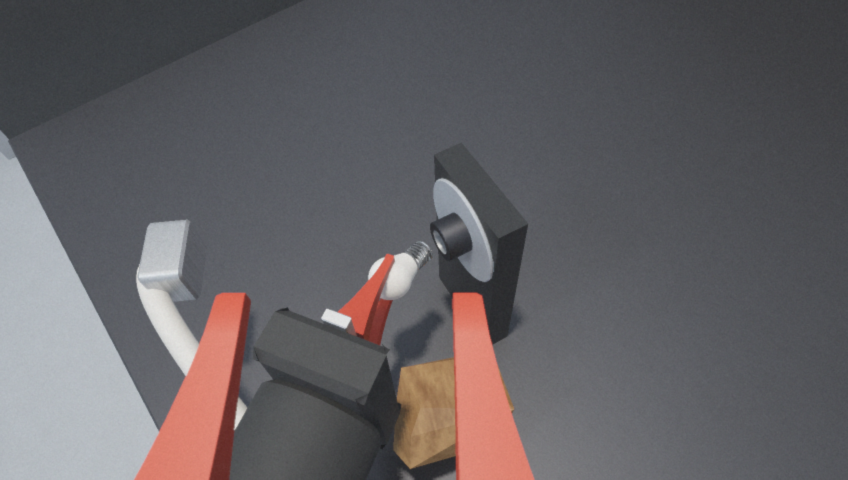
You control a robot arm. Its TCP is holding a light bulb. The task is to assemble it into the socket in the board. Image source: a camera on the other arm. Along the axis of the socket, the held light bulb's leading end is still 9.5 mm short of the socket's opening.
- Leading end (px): (424, 250)
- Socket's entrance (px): (439, 242)
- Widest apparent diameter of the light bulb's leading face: 22 px
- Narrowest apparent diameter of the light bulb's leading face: 12 px
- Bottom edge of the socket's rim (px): (445, 253)
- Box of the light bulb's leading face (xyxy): [416, 240, 433, 259]
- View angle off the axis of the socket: 75 degrees
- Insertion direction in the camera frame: [0.88, -0.42, 0.24]
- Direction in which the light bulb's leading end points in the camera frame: [0.66, -0.53, 0.53]
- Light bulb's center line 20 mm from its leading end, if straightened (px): (394, 264)
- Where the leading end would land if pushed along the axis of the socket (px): (438, 243)
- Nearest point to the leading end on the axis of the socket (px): (425, 249)
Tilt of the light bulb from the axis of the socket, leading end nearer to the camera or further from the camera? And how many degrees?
19 degrees further
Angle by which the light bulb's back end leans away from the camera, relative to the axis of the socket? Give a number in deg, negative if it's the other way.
-19
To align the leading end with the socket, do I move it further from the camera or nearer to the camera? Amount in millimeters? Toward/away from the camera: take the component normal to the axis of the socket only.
Hard to tell from this view: probably between 9.0 mm nearer and 1.0 mm further. A closer look or another angle would help.
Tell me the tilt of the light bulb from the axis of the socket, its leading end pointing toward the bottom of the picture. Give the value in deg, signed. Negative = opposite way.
-12
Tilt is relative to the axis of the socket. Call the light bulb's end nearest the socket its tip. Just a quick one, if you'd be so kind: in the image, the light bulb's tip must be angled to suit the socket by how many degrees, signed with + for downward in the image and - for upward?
+12°
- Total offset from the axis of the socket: 4.2 mm
